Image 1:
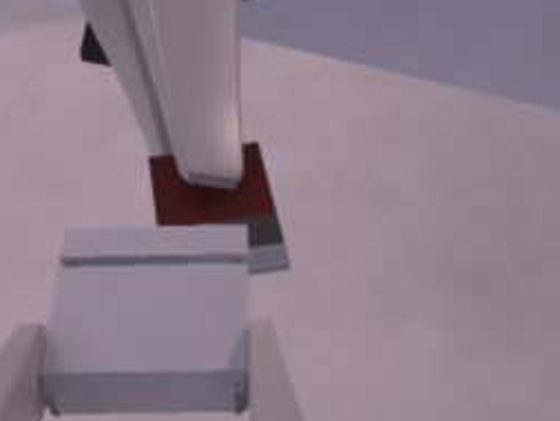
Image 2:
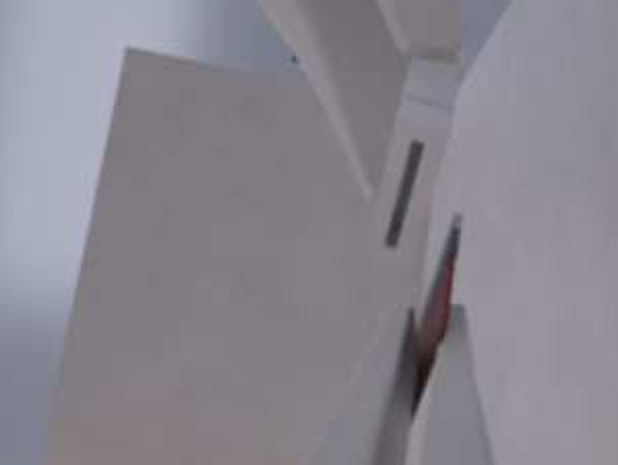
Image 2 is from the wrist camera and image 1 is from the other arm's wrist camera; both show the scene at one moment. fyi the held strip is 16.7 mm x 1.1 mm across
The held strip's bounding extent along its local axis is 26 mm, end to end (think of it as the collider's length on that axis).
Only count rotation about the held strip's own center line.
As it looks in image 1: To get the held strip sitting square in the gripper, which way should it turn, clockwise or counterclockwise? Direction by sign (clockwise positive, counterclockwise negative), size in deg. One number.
+22
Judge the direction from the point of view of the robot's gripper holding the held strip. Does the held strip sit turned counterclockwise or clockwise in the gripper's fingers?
Clockwise
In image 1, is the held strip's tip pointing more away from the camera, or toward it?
Toward
